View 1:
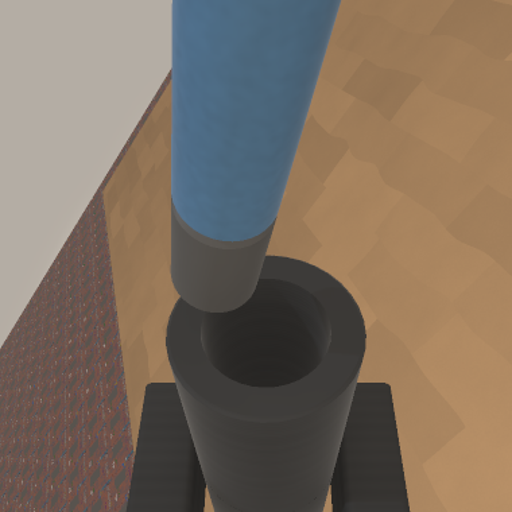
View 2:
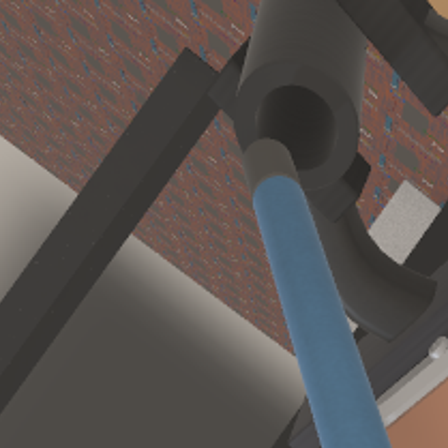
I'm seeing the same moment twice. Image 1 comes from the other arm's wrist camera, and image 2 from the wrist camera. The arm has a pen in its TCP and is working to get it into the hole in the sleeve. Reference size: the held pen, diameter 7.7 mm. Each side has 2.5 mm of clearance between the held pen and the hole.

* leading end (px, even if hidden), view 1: [213, 278]
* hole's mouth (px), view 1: [265, 330]
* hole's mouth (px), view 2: [296, 129]
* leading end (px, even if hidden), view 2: [266, 161]
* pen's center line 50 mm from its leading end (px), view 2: [328, 359]
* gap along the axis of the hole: 5.8 mm
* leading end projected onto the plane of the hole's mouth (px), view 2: [270, 143]
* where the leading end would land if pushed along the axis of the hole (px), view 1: [219, 316]
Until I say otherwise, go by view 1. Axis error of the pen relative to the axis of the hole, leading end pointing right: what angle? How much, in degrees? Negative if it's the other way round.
-8.7
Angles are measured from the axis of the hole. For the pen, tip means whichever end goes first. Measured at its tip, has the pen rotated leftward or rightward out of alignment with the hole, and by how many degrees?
Leftward, 8.7°
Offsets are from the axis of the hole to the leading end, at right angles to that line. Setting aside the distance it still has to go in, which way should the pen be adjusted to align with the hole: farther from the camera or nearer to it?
Nearer
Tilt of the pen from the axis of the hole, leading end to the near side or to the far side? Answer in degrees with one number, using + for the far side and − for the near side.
11.4
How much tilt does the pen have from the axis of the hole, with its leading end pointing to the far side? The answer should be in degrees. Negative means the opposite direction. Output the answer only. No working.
11.4
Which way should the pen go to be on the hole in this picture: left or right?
right
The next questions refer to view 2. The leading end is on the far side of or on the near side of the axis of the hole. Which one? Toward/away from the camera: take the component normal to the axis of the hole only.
far side
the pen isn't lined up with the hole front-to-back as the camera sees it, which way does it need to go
forward, toward the camera
